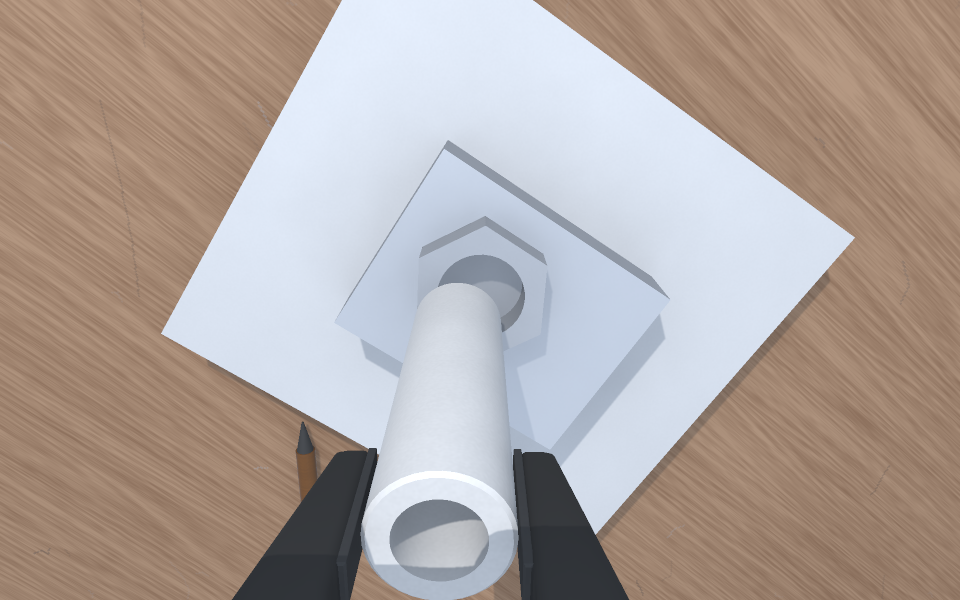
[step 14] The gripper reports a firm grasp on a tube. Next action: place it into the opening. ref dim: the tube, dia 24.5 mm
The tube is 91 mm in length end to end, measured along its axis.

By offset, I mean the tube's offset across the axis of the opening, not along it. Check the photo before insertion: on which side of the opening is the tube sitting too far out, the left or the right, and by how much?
The left, 6 mm

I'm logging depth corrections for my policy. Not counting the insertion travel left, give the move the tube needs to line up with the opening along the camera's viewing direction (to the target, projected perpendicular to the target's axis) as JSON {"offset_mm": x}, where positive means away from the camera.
{"offset_mm": -7}
